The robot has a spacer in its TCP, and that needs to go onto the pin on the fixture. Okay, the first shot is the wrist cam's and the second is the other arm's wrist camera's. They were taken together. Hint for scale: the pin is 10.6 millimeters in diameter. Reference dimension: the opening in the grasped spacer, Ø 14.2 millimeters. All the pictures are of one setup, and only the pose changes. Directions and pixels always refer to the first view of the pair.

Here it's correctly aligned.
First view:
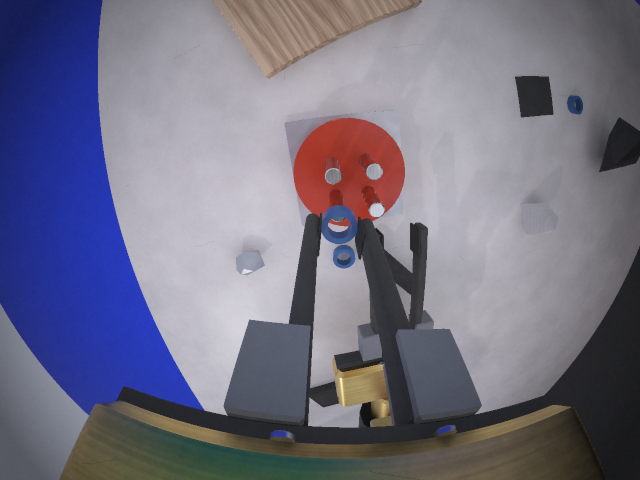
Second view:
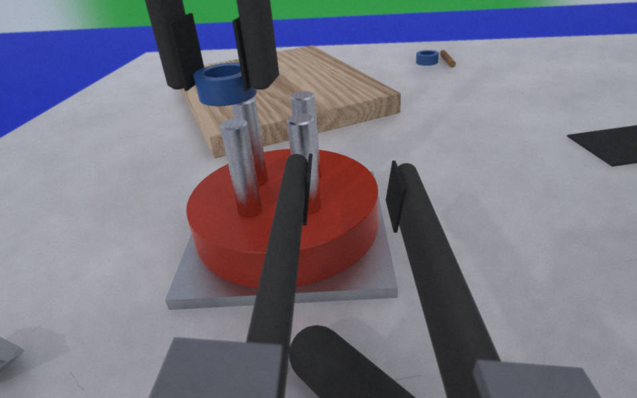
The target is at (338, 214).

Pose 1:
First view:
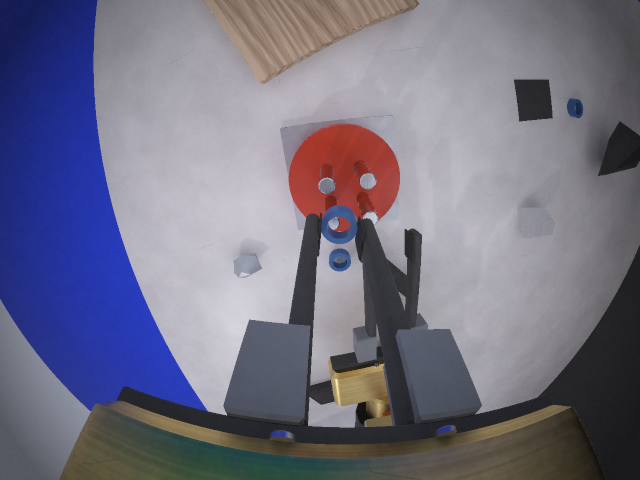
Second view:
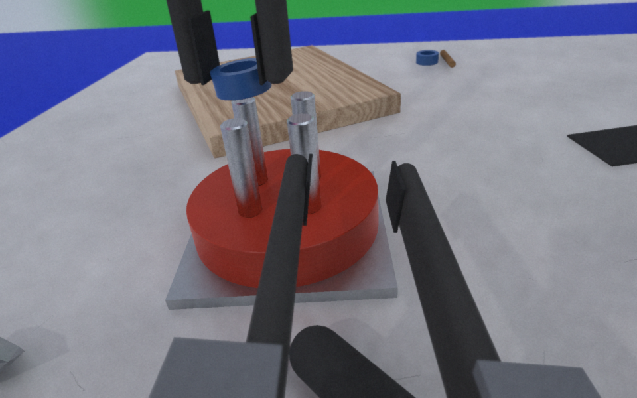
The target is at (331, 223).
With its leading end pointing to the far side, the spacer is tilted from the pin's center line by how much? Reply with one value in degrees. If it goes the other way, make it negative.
1.0
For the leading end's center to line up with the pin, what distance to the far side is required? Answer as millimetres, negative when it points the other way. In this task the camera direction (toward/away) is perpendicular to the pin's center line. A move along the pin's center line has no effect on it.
6
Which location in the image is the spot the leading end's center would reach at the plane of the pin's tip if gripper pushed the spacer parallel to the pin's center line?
(338, 214)

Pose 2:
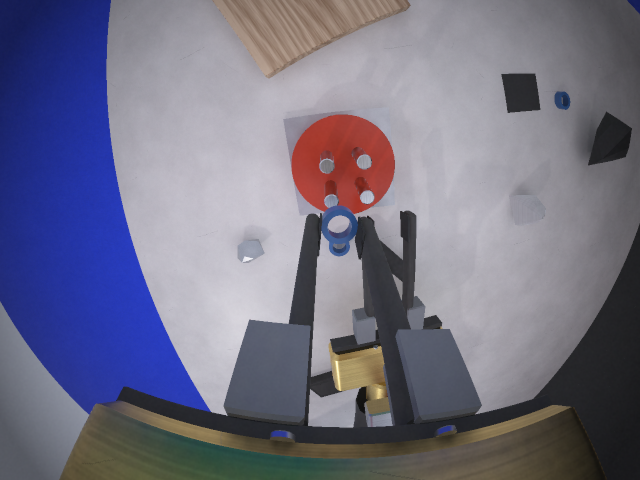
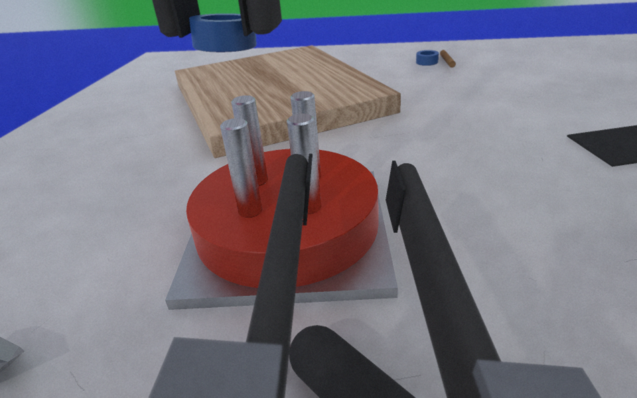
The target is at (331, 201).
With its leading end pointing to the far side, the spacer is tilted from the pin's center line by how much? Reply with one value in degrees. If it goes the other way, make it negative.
4.1
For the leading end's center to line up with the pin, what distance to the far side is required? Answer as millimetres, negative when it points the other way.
-3
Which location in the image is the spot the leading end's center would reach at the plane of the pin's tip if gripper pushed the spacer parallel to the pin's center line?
(336, 205)

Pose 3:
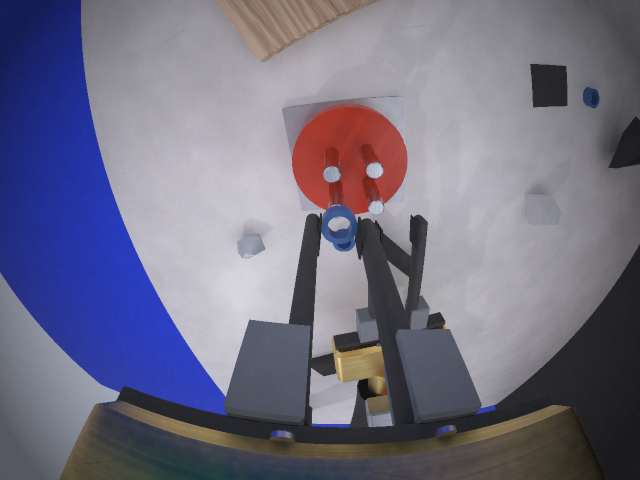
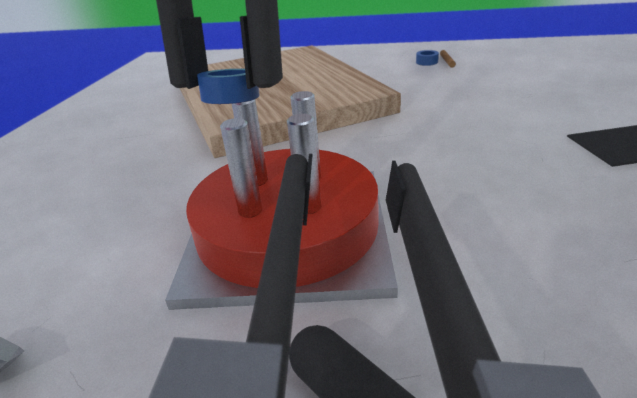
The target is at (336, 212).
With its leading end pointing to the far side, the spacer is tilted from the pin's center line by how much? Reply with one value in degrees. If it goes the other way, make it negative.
9.2
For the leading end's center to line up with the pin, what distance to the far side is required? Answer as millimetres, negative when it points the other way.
-1
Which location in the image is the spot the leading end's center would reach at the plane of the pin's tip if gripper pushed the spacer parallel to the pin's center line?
(338, 213)

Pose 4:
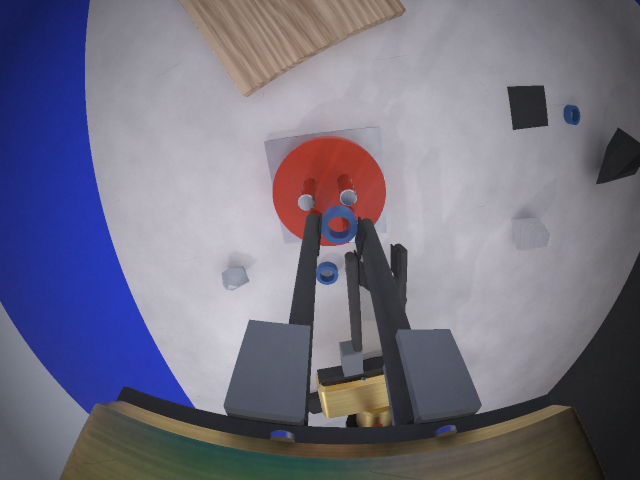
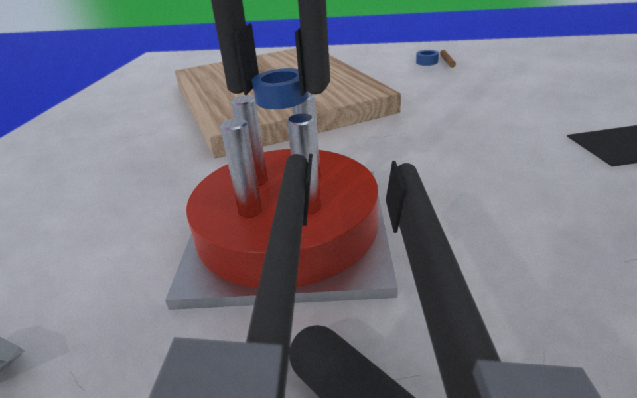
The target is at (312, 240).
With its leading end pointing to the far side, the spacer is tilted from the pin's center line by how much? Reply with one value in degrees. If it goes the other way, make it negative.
-0.4
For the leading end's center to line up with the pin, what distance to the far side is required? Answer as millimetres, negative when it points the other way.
15
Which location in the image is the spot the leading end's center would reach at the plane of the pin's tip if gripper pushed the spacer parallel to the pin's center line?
(338, 219)
